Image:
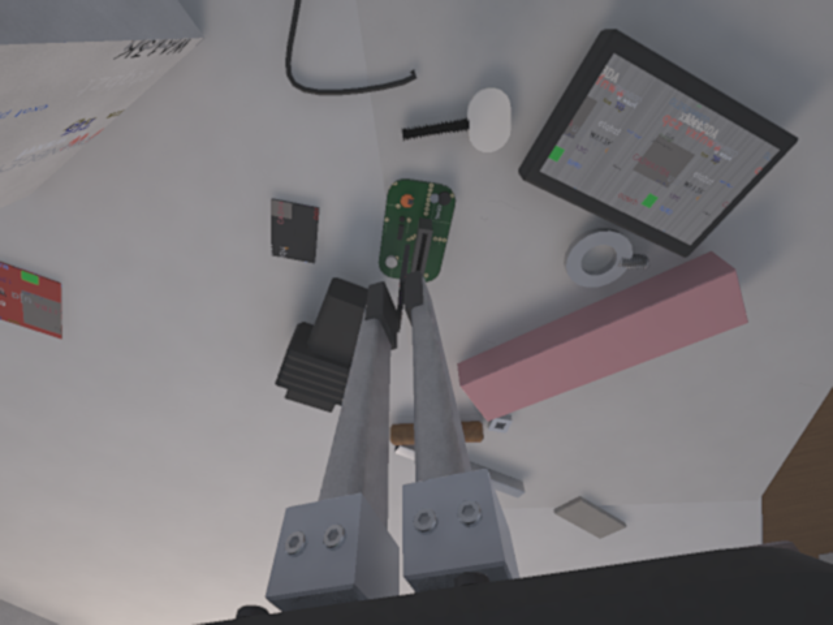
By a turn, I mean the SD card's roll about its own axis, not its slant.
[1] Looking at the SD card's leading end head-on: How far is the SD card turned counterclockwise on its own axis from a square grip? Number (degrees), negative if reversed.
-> 23
